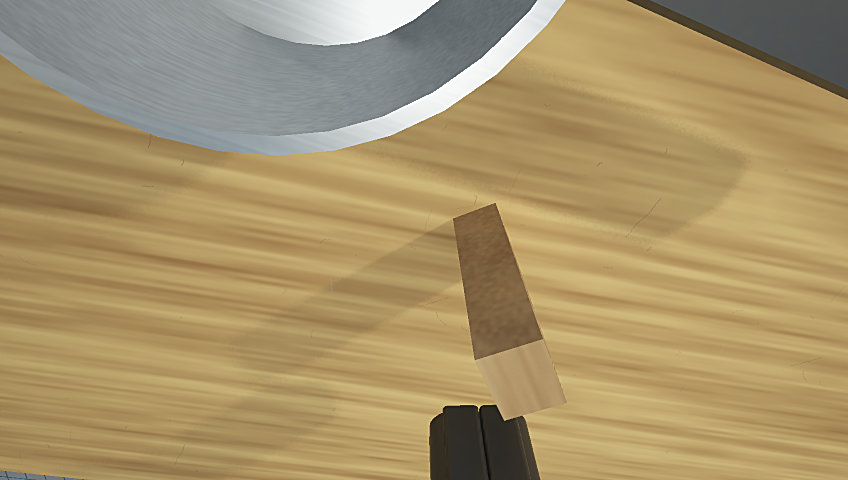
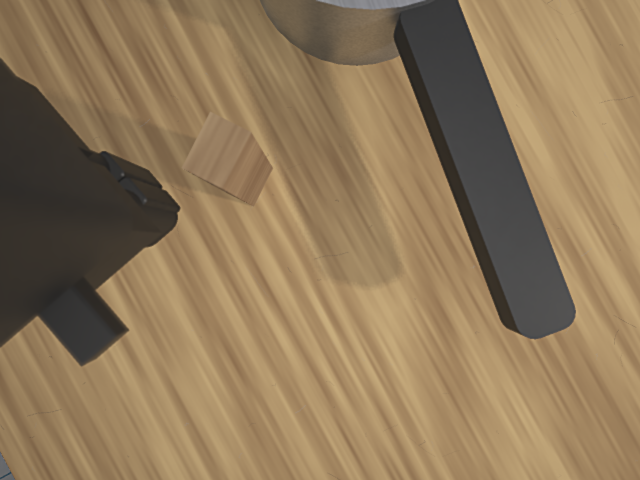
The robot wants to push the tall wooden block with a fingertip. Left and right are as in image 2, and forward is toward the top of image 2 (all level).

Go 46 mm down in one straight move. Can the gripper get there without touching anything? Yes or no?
Yes
